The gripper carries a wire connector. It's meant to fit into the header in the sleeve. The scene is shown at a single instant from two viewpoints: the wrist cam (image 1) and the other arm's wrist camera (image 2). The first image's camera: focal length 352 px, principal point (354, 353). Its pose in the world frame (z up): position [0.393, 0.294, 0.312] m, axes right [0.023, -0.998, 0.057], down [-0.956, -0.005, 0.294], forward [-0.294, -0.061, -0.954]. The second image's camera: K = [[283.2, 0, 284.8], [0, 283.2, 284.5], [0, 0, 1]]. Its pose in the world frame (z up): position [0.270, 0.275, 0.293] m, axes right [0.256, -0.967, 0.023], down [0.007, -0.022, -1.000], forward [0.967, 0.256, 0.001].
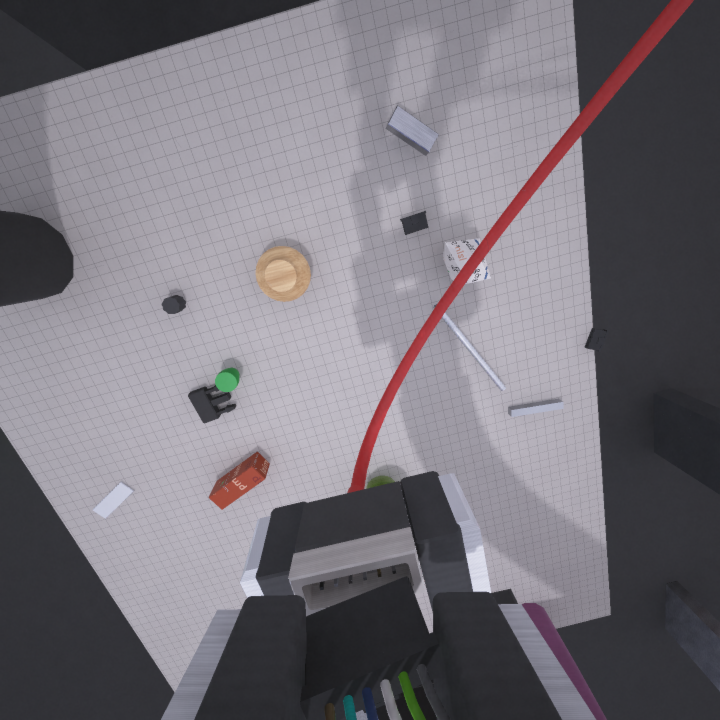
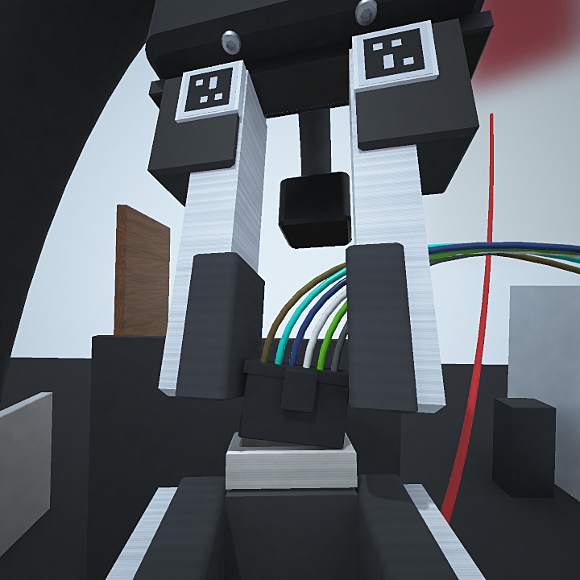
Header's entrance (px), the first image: (357, 586)
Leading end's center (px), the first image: (360, 605)
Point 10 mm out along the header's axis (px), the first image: (358, 637)
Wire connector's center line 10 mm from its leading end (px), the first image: (370, 658)
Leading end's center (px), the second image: (290, 437)
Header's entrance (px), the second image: (290, 440)
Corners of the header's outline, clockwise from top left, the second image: (242, 434), (337, 433), (343, 446), (238, 447)
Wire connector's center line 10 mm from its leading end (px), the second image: (296, 387)
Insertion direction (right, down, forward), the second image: [0.00, 0.99, -0.11]
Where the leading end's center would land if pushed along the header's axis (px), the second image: (290, 446)
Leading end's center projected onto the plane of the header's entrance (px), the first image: (360, 598)

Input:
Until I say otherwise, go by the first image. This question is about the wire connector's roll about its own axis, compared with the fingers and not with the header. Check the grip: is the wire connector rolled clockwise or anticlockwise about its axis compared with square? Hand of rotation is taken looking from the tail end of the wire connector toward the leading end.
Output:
Anticlockwise

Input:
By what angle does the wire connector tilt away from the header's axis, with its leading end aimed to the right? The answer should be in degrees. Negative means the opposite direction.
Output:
-8

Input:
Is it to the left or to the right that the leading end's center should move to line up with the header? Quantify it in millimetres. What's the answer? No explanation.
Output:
Left, 0.5 mm

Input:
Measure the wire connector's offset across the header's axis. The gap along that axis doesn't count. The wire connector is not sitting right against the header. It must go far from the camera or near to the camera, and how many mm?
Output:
Near to the camera, by 2.7 mm.

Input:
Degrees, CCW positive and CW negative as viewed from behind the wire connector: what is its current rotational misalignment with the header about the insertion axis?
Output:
3°

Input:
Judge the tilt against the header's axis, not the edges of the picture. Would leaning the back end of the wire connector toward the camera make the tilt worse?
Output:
Yes

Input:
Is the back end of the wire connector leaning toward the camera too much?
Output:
Yes
